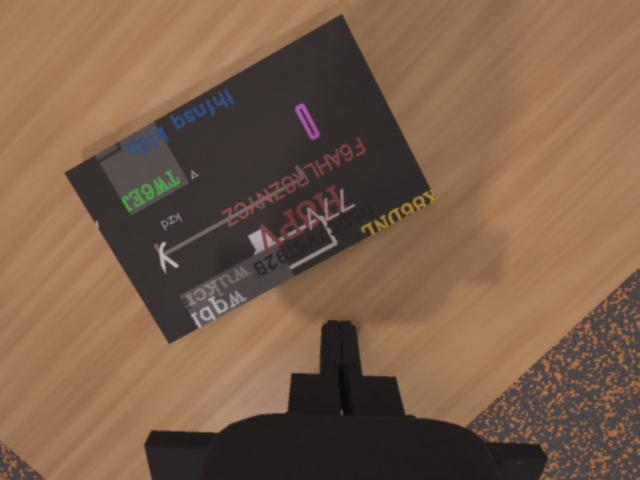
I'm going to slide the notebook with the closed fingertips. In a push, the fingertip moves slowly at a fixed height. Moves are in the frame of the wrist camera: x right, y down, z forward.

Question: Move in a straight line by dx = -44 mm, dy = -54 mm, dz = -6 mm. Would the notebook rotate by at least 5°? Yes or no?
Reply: Yes
